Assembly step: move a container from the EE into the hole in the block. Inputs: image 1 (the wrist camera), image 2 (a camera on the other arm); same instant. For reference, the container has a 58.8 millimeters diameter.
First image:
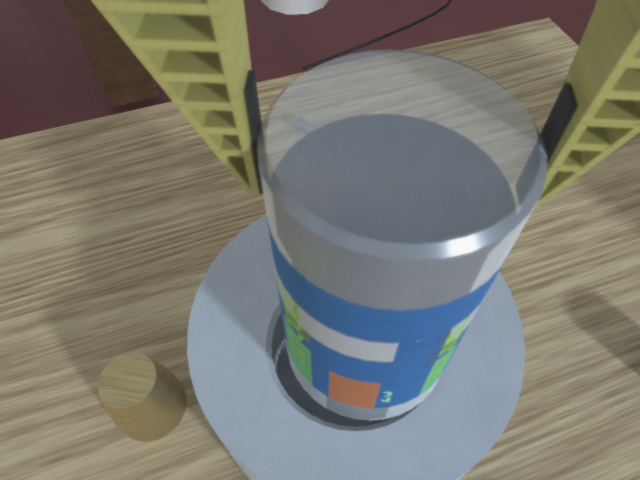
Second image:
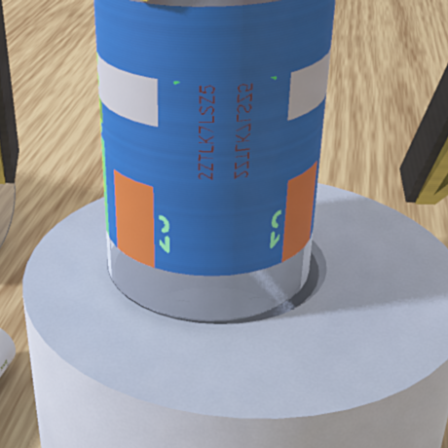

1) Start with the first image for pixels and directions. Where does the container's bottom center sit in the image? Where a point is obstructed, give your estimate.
(365, 341)

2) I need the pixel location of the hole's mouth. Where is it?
(352, 341)

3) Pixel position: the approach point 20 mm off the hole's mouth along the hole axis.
(355, 317)

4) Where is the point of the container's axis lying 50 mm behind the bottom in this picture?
(377, 273)

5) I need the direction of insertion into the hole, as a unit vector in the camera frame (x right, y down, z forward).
[0.00, 0.56, 0.83]

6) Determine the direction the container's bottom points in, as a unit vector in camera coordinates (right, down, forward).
[0.00, 0.56, 0.83]

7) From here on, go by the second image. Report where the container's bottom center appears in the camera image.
(207, 266)

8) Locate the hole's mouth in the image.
(215, 260)

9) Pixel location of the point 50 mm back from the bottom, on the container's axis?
(210, 108)

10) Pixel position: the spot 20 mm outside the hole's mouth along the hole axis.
(216, 201)

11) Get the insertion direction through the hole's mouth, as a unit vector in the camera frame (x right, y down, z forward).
[0.05, 0.85, 0.53]

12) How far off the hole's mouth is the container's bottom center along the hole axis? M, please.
0.000 m

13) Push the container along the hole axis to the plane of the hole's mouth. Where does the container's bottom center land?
(207, 267)

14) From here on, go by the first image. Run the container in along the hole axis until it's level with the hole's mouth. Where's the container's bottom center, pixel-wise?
(365, 341)

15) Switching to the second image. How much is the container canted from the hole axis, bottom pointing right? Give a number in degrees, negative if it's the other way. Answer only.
0

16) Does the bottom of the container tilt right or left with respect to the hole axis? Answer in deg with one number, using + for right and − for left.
0

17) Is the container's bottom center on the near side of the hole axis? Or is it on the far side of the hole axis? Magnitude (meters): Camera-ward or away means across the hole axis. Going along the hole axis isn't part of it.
near side, 0.004 m
